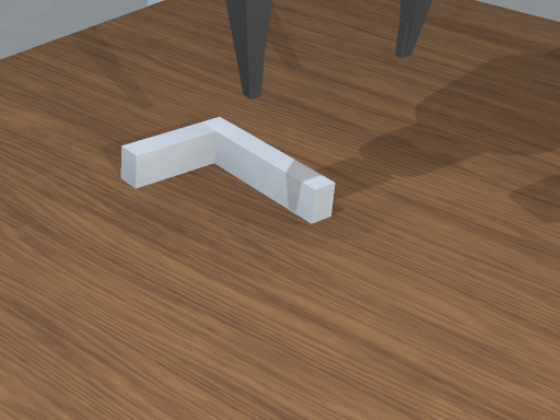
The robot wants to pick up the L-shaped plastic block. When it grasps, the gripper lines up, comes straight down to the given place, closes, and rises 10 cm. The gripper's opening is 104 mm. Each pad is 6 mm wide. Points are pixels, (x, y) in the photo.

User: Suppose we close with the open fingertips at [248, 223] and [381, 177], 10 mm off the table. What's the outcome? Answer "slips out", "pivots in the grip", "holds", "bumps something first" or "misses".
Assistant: holds
